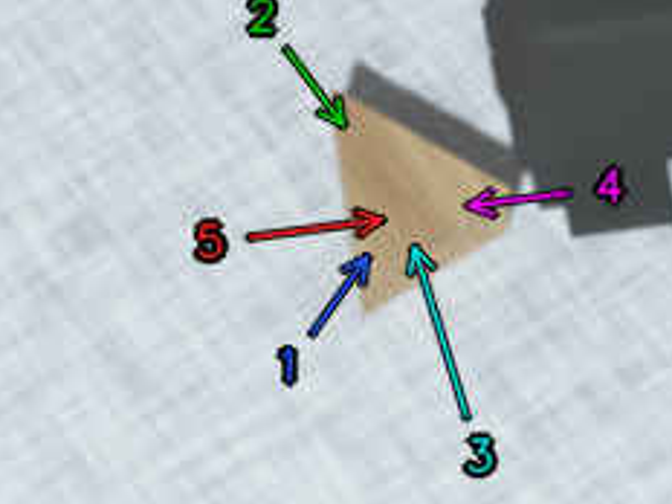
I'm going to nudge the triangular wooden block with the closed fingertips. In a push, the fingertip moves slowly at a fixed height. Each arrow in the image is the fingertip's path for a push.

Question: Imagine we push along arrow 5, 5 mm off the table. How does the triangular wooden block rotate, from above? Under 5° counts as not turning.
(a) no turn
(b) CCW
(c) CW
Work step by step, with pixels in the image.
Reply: The push goes from (249, 237) to (380, 220).
In the image, it goes mostly right.
The center of mass is at (400, 204). Projected to the push's height, it's at (400, 217).
The push's line passes through the center of mass.
Pushing right, through the center of mass, slides it with almost no turn.
Answer: a
